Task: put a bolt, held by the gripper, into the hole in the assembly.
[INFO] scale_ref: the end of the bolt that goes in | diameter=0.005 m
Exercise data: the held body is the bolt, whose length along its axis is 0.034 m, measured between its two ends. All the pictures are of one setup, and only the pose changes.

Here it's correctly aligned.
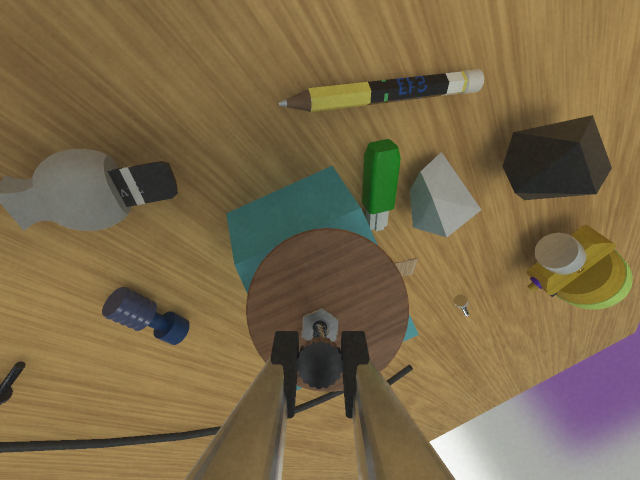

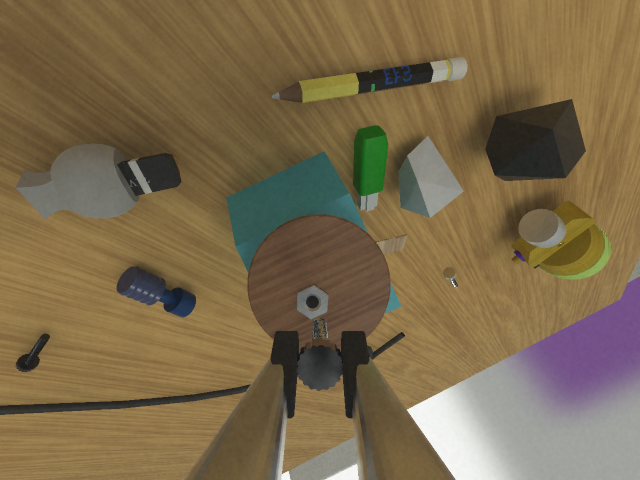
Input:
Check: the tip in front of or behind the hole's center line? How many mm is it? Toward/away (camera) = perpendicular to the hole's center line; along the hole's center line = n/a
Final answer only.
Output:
behind, 2.4 mm
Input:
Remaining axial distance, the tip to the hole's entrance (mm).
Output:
Unclear from nearly end-on: probably 7 to 22 mm. A look from the side would settle it.

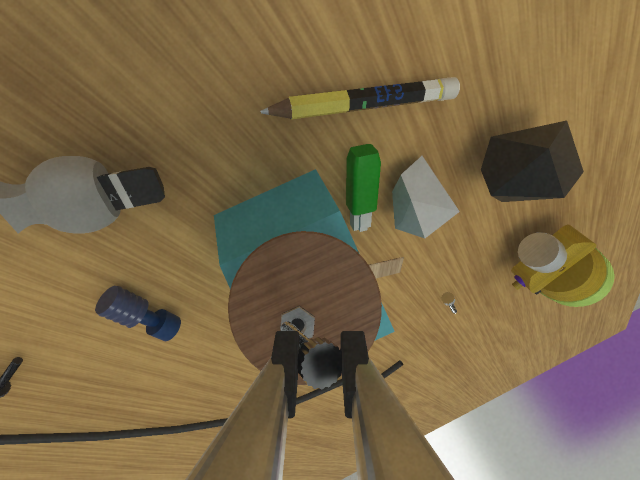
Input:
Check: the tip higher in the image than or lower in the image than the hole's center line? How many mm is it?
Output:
higher, 2.2 mm
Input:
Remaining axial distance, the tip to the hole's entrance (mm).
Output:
Unclear from nearly end-on: probably 0 to 14 mm. A look from the side would settle it.

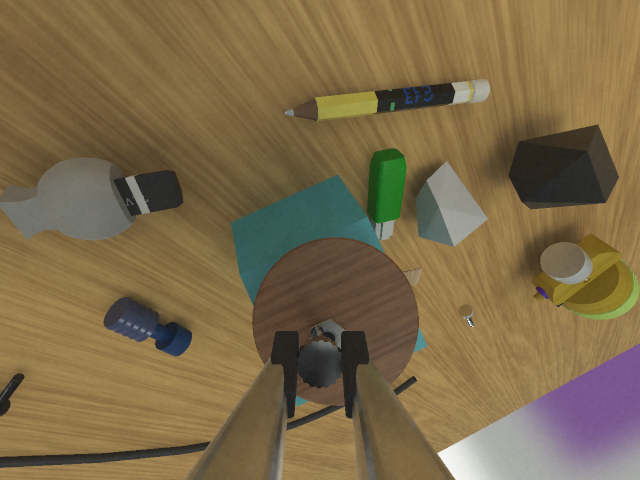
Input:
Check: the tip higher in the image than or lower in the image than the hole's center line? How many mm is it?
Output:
higher, 2.7 mm
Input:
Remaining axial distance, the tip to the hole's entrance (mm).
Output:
Unclear from nearly end-on: probably 0 to 2 mm. A look from the side would settle it.

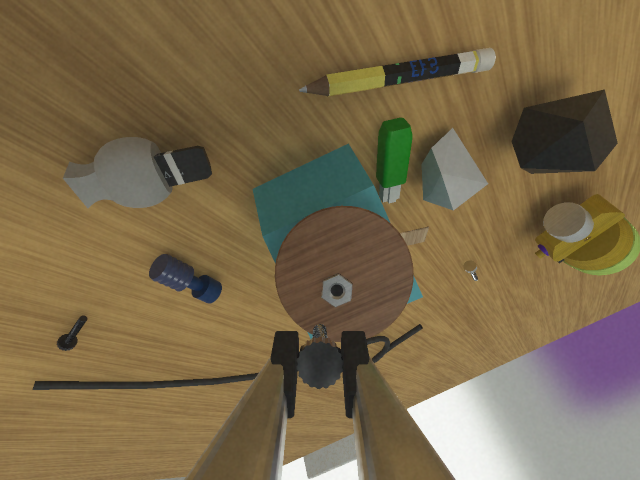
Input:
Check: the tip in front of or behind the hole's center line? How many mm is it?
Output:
behind, 8.1 mm
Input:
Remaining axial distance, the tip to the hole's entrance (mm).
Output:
Unclear from nearly end-on: probably 13 to 28 mm. A look from the side would settle it.

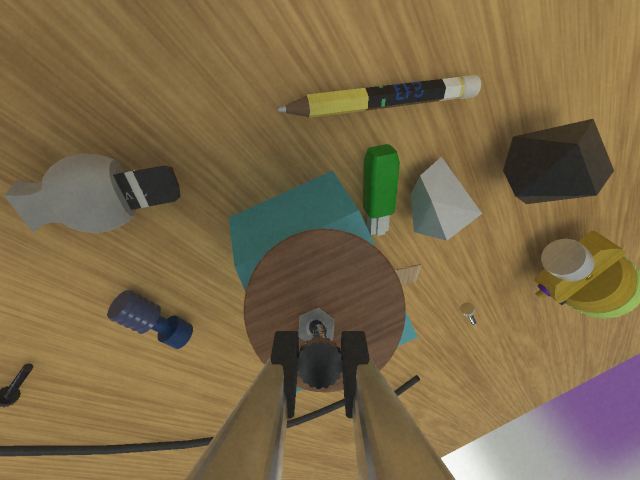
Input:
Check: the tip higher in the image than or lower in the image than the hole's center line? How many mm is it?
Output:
lower, 0.1 mm
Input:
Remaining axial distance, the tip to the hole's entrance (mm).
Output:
Unclear from nearly end-on: probably 0 to 5 mm. A look from the side would settle it.

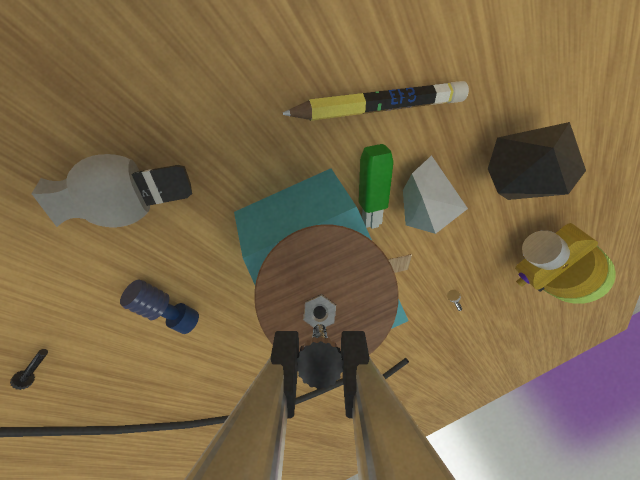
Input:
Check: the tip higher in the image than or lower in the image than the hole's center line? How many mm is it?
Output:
lower, 2.4 mm
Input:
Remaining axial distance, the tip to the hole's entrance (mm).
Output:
Unclear from nearly end-on: probably 6 to 21 mm. A look from the side would settle it.

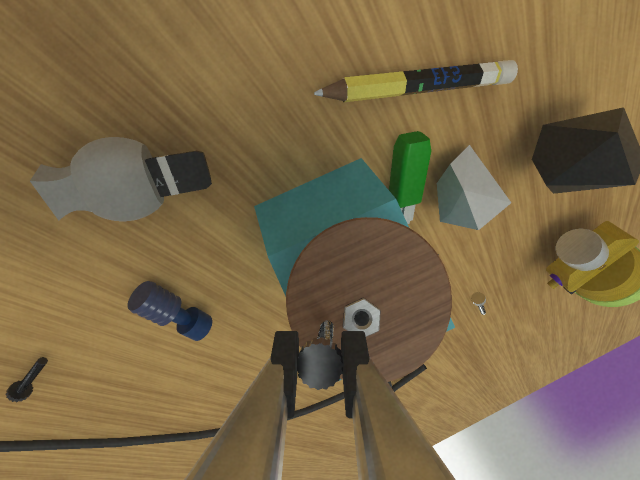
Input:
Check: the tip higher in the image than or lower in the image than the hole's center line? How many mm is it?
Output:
lower, 2.7 mm
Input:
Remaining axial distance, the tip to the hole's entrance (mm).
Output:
Unclear from nearly end-on: probably 0 to 2 mm. A look from the side would settle it.
